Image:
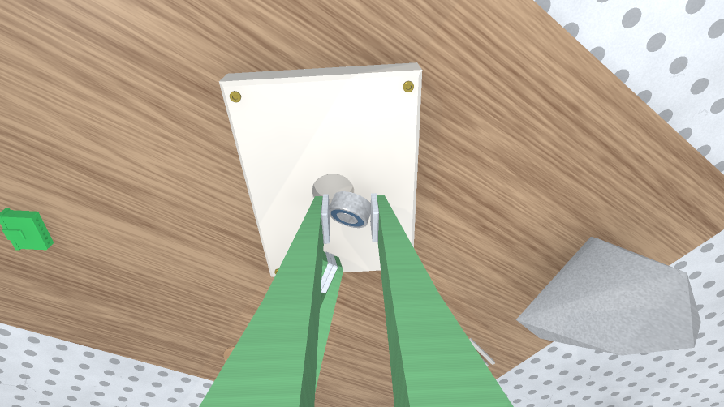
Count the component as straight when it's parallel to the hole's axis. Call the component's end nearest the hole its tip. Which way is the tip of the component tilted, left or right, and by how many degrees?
Right, 18 degrees
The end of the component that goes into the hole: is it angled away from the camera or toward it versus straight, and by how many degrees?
Toward the camera, 29°
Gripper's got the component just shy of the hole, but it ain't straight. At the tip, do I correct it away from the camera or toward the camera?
Away
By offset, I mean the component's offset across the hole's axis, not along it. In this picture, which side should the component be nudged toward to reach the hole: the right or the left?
It should be nudged toward the left.
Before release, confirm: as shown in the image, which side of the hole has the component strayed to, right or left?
Right
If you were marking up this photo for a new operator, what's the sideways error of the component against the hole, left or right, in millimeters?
Right, 9.0 mm
